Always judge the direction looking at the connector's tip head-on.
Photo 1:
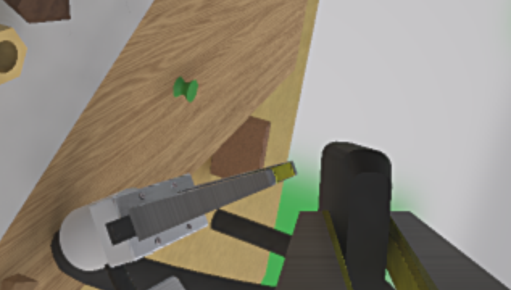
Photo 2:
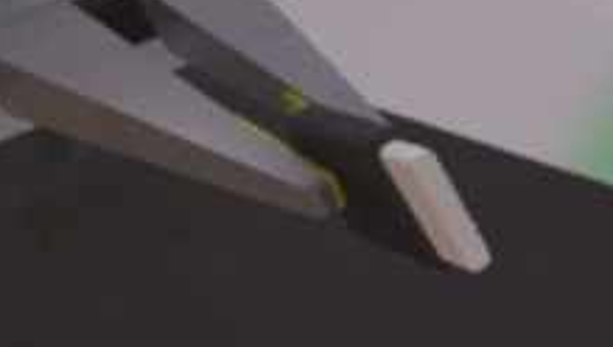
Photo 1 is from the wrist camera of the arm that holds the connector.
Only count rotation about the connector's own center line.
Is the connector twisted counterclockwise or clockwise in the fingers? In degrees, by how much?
Counterclockwise, 3°
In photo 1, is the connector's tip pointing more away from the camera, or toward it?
Away
